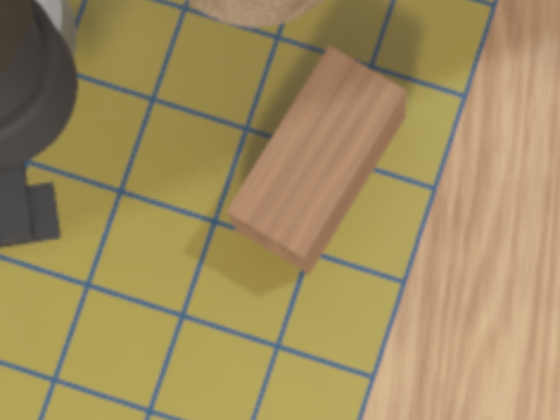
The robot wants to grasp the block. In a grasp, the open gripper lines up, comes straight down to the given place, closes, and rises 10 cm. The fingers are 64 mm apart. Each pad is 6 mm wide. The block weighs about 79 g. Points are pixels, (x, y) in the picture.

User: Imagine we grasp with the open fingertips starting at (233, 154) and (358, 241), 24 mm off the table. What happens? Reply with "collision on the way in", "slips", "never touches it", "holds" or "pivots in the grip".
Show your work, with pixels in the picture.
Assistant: Way in: clear.
The fingers overlap it by 21 mm from their tips.
Width at the pads: 36 mm
Once gripped, the pads press on it head-on.
Weight: about 79 g
Center of mass: (319, 162), 18 mm horizontally from the middle of where it's gripped
The pads can hold that.
Answer: holds
